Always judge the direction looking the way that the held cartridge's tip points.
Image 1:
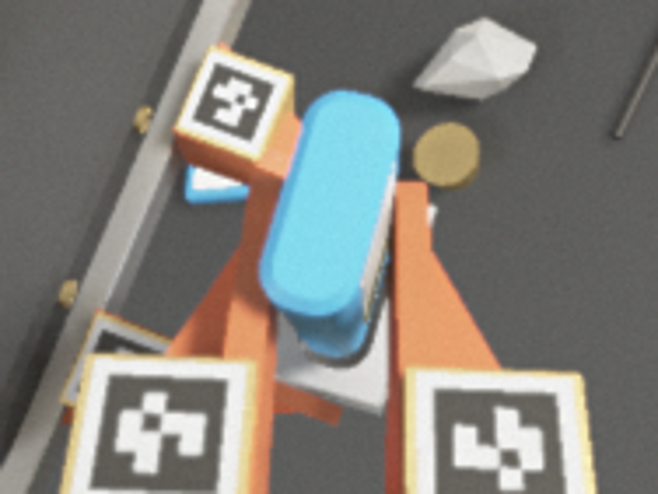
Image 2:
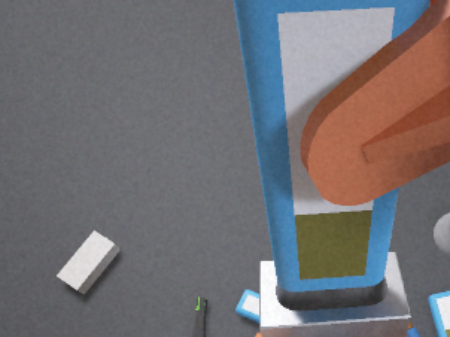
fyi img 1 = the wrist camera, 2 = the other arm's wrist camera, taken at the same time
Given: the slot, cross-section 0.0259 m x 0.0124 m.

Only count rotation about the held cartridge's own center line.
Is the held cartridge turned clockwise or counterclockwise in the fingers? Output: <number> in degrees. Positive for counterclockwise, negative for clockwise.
-14
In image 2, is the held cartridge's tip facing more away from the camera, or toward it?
away
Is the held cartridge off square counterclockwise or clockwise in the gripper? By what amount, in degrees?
clockwise, 14°
